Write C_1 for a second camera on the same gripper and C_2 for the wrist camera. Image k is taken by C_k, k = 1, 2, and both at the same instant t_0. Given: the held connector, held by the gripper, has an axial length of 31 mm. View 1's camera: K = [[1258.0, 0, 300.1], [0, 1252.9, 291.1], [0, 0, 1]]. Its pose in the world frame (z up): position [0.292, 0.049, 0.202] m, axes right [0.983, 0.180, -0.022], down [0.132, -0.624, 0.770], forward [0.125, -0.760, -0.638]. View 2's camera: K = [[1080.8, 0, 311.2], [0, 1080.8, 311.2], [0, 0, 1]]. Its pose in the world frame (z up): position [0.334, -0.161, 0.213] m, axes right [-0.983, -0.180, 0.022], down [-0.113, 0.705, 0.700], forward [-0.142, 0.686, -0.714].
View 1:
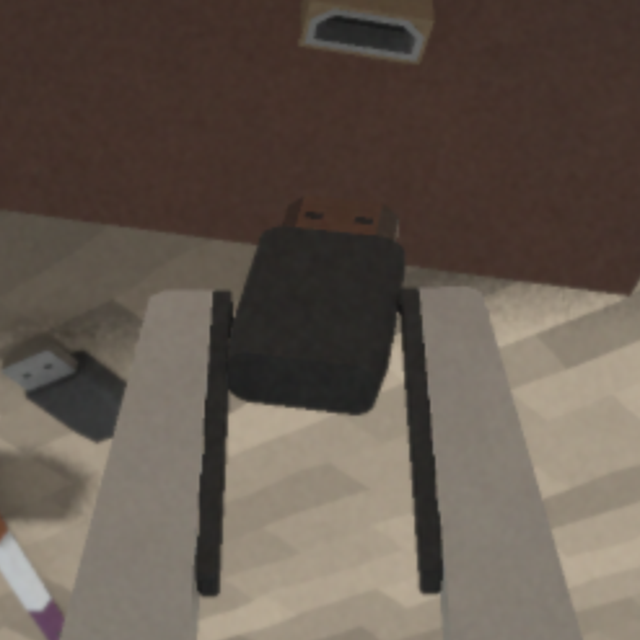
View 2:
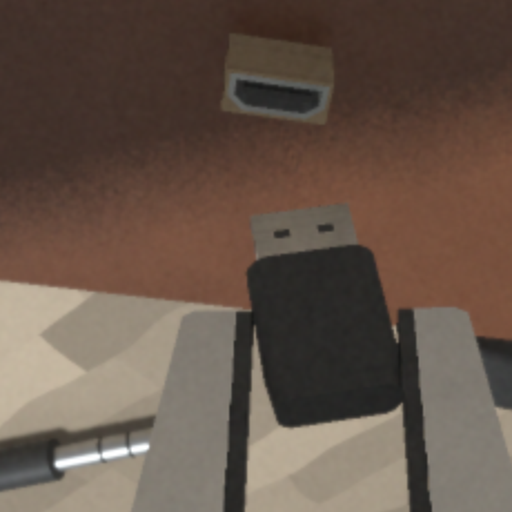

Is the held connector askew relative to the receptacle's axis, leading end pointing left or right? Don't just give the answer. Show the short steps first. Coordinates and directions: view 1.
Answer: Leading end at (343, 212)
30 mm back along its center line: (303, 375)
If it were straight, that would be at (343, 410)
The difference has a component of 39.0 px left
At about 9.17 px/mm, that's 39.0 / 9.17 = 4.3 mm
Its rear end leans asin(4.3 / 30) = 8° that way, so its leading end points right
Answer: Right
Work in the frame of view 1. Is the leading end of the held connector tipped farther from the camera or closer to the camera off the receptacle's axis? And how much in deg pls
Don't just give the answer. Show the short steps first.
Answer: If it were straight, the held connector would be seen about 47° from end-on
It's seen about 37° from end-on
Its rear end leans 47 - 37 = 10° closer to the camera, so its leading end points farther from the camera
Answer: Farther, 10°
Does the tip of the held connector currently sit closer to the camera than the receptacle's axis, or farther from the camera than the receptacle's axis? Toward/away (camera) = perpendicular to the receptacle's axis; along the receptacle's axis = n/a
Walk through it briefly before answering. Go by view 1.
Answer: View 1: leading end at (343, 212), receptacle at (366, 33)
View 2: leading end at (299, 218), receptacle at (277, 97)
Let g be the gap along the axis, d the offset away from view 1's camera, and s the offset to the right in view 1
s ≈ -3.2 mm
In view 1 it looks 22.0 mm out along the axis: 0.63 g + 0.78 d + 0.01 s = 22.0
In view 2 it looks 16.9 mm out along the axis: 0.55 g - 0.83 d + 0.05 s = 16.9
Solving: g = 33.2 mm, d = 1.4 mm
Answer: Farther
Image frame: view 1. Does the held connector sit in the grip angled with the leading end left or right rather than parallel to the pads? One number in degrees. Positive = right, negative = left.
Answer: 10
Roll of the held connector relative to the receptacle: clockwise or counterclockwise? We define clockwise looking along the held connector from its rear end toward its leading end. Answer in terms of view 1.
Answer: Counterclockwise
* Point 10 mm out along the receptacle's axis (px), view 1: (366, 80)
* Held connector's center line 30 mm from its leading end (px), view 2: (337, 396)
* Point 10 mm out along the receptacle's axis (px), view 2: (277, 132)
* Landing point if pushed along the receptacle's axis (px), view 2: (296, 88)
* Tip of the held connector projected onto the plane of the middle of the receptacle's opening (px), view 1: (343, 42)
